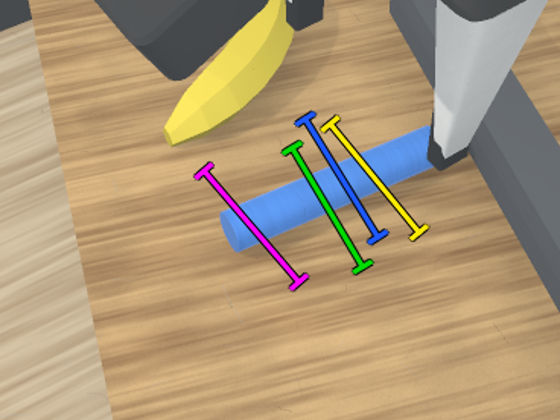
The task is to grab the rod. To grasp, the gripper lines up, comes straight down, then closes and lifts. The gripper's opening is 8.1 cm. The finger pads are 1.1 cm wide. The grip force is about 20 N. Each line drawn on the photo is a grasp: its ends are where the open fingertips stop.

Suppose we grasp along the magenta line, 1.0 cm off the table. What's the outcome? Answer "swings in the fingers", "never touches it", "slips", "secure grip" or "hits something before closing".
secure grip
